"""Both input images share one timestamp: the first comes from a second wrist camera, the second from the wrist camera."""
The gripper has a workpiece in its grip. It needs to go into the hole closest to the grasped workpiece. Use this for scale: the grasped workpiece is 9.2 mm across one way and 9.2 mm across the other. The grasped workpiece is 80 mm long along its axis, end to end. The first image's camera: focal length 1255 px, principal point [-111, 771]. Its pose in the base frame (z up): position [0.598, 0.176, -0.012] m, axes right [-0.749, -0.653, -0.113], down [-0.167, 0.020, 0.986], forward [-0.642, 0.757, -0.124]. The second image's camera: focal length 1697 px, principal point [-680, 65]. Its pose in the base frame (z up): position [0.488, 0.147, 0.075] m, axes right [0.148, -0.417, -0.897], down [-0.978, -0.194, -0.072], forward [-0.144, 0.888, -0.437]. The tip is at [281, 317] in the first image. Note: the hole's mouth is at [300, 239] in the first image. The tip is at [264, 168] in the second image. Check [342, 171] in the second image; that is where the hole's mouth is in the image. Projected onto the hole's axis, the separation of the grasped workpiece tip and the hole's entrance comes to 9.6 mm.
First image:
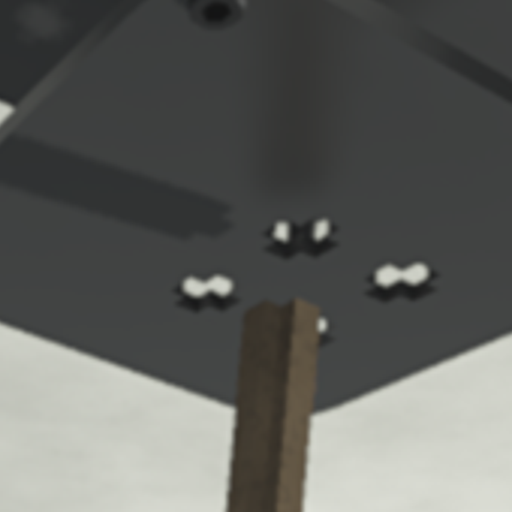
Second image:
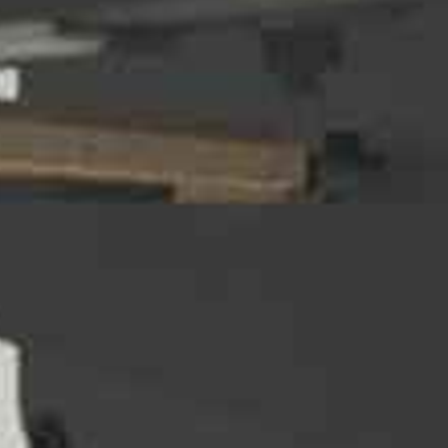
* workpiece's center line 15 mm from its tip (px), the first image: [271, 427]
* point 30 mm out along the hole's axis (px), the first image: [283, 462]
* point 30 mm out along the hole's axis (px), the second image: [154, 158]
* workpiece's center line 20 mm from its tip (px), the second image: [135, 157]
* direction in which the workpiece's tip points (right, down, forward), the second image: [0.90, 0.08, 0.43]
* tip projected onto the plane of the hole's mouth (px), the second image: [321, 172]
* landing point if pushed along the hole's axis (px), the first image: [287, 247]
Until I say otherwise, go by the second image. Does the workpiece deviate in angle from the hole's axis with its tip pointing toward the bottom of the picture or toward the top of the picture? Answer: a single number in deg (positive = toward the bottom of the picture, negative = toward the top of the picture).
1
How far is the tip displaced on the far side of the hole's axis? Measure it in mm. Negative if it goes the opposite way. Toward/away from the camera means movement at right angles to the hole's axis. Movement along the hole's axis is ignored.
2
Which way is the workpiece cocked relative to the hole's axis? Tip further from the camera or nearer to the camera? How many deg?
0°
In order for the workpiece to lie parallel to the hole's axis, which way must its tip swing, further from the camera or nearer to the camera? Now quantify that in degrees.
0°
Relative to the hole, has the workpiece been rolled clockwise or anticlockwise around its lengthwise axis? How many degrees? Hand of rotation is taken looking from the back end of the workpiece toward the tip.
0°
